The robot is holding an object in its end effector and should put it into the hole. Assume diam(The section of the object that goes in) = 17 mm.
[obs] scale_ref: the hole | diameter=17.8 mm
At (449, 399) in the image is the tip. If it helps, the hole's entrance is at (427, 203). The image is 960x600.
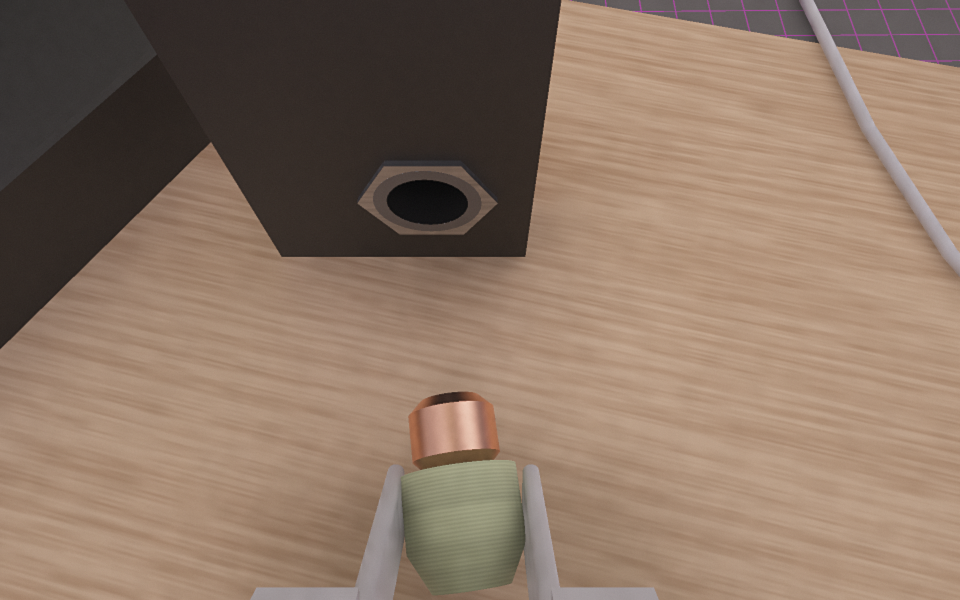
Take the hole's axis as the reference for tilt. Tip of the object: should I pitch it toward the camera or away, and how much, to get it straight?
Away, 2°

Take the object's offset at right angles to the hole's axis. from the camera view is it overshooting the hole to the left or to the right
to the right

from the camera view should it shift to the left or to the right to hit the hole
to the left

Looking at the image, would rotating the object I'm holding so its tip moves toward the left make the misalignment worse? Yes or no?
Yes

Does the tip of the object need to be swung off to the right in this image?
Yes.

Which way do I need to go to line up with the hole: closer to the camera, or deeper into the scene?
Closer to the camera.

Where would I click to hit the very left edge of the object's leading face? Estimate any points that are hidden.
(419, 403)

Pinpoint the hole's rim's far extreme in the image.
(427, 224)

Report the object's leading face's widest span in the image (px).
59

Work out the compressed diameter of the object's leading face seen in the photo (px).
14

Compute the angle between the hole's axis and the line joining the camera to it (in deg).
57

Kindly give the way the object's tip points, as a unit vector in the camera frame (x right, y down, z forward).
[-0.14, -0.92, 0.37]

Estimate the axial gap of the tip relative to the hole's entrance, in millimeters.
42.3

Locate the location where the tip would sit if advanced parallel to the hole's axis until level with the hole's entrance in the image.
(453, 218)
